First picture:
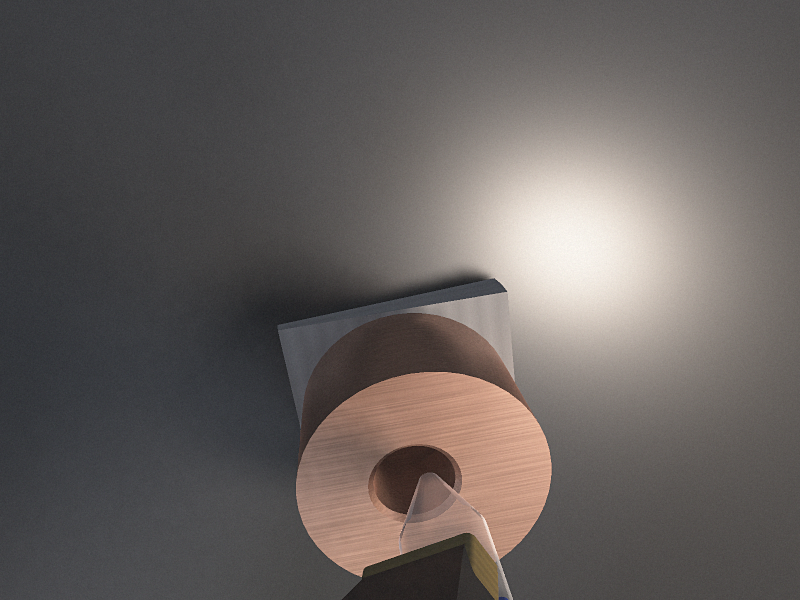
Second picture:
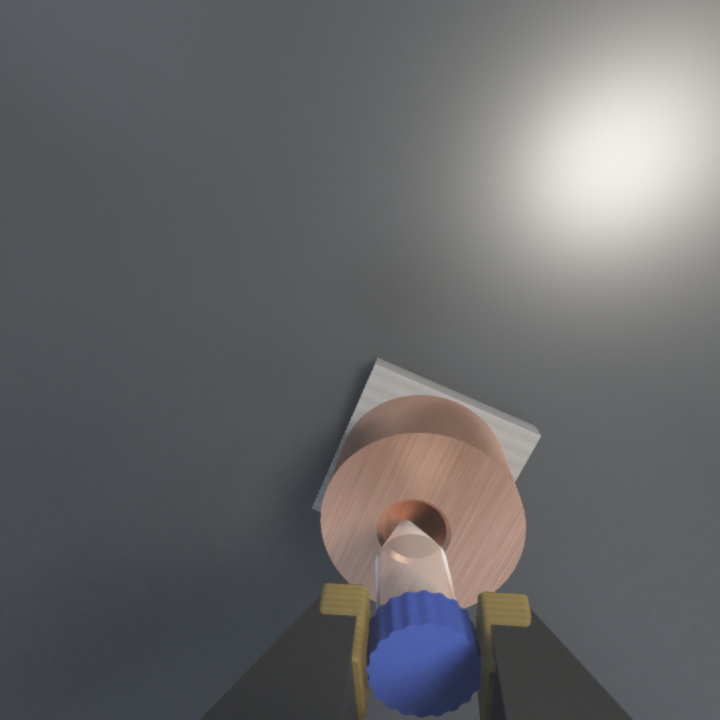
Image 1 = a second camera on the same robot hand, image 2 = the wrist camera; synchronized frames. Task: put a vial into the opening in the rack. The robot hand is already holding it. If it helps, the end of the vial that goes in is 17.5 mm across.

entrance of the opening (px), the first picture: (415, 484)
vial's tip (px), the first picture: (428, 480)
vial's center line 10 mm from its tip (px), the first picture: (437, 515)
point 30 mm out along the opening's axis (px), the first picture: (436, 590)
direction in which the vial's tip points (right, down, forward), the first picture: [-0.14, -0.45, 0.88]
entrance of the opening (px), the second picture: (413, 532)
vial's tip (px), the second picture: (406, 527)
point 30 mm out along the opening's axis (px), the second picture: (411, 609)
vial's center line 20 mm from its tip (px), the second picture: (412, 577)
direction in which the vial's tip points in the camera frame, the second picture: [0.01, -0.26, 0.96]
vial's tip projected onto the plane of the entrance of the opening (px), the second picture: (406, 519)
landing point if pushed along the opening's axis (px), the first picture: (426, 469)
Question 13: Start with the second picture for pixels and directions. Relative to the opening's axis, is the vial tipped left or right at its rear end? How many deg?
6 deg right
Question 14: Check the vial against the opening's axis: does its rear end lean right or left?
right
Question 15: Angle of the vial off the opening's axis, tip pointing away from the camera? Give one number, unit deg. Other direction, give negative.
-1
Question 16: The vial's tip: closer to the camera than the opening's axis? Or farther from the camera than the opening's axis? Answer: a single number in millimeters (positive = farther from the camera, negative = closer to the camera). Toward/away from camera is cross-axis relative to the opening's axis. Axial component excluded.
-4.0
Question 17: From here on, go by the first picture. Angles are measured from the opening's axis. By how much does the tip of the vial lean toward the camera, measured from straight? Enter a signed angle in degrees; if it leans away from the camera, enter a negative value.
6°
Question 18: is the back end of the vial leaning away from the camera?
yes
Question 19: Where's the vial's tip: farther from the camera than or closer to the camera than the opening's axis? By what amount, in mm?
3.4 mm closer
